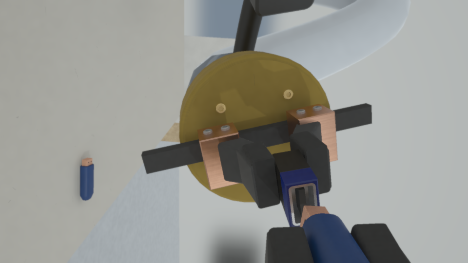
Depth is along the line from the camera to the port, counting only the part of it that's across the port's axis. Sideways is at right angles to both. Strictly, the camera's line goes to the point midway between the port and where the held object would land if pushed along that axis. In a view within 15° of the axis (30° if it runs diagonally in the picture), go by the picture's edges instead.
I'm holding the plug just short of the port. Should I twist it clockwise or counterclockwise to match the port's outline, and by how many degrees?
Counterclockwise, 15 degrees.
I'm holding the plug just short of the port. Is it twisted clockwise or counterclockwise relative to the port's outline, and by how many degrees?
Clockwise, 15 degrees.
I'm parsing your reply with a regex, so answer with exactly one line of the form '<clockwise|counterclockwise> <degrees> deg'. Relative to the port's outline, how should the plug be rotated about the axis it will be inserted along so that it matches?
counterclockwise 15 deg
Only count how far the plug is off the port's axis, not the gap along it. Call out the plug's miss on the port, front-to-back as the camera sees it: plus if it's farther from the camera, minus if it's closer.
+2.0 mm
